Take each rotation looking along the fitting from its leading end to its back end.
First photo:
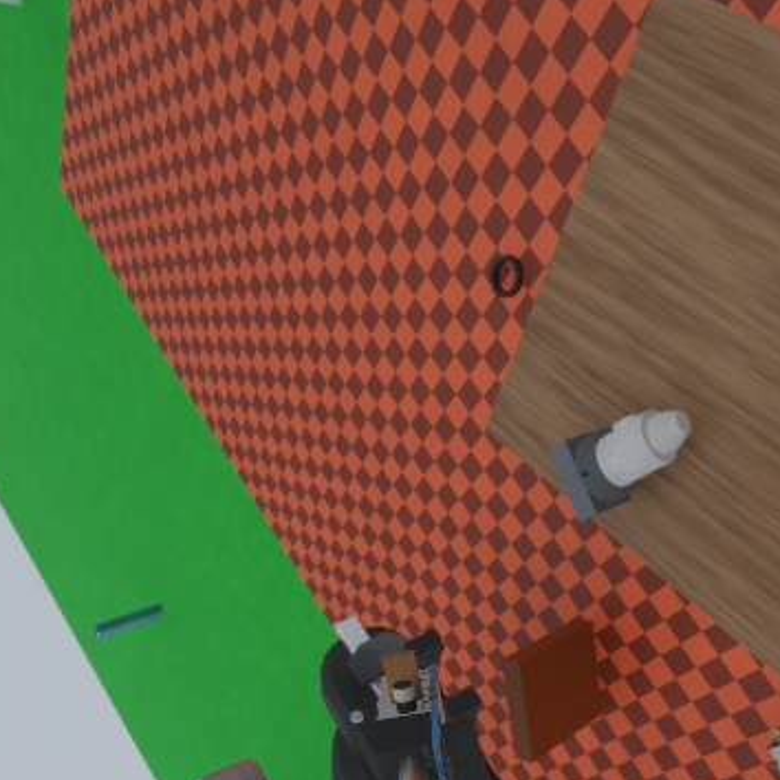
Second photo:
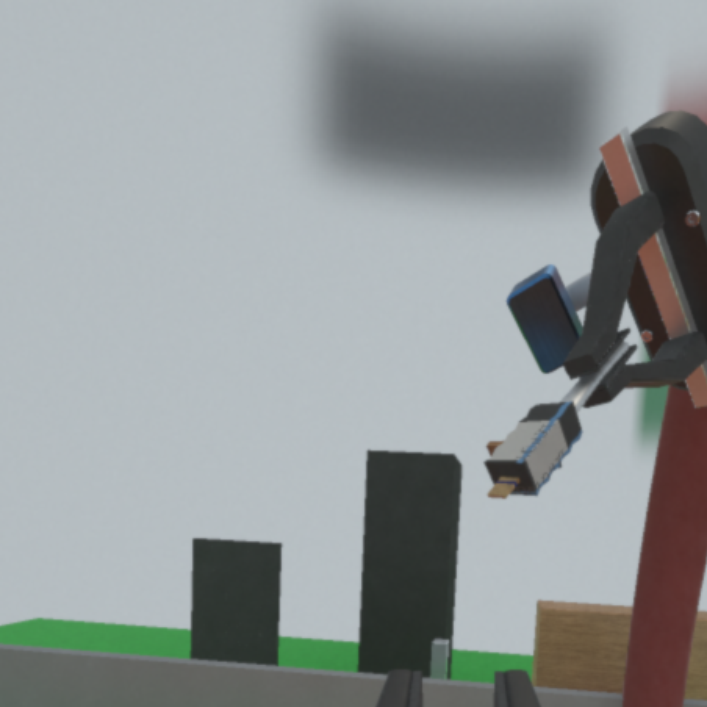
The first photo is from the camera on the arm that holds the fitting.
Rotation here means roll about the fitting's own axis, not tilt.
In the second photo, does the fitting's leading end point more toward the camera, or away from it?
Toward
